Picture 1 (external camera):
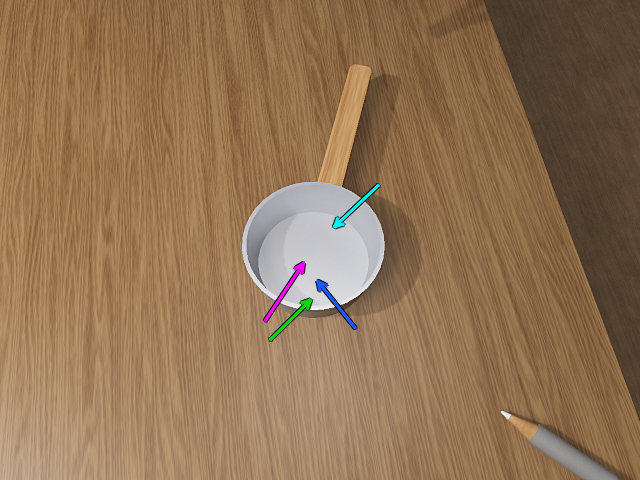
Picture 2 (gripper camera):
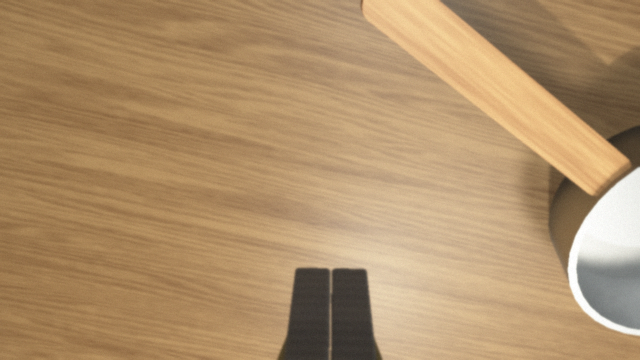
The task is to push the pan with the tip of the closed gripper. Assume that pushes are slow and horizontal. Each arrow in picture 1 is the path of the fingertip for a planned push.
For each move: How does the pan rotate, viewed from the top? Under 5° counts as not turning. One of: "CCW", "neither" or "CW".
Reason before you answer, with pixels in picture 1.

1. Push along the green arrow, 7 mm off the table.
Center of mass: (317, 240)
Path: (270, 339) to (310, 300)
Looking along the push, its line passes 32 mm right of the center of mass.
Pushing on the right turns it counterclockwise.
Answer: CCW
